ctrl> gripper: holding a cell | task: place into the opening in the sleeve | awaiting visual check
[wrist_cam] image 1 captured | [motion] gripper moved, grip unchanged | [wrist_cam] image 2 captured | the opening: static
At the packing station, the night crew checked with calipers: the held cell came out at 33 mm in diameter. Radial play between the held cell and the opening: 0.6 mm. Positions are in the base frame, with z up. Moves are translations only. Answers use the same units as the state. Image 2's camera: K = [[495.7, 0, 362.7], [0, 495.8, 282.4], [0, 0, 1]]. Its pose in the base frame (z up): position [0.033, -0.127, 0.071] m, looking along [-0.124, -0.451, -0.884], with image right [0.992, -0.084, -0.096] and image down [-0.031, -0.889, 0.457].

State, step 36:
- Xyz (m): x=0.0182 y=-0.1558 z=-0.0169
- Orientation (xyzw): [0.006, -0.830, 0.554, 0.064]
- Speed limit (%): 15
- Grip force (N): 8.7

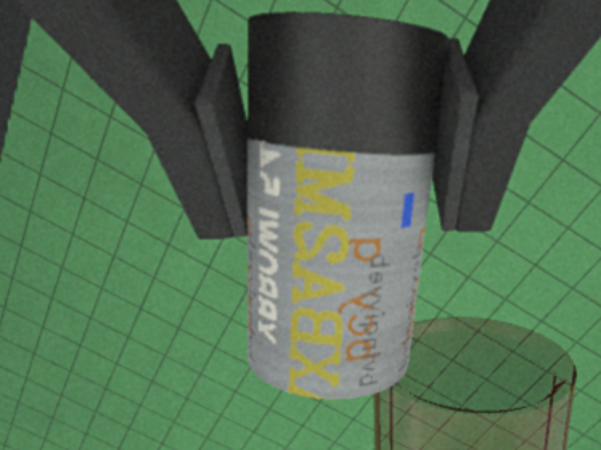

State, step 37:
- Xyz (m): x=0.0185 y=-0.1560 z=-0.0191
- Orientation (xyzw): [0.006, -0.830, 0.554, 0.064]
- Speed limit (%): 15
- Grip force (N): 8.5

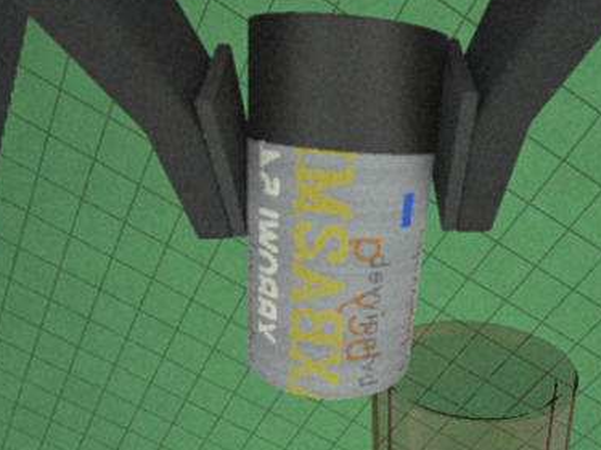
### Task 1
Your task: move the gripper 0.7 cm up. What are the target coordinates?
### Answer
x=0.0185 y=-0.1560 z=-0.0121
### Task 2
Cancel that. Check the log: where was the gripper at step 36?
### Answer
x=0.0182 y=-0.1558 z=-0.0169
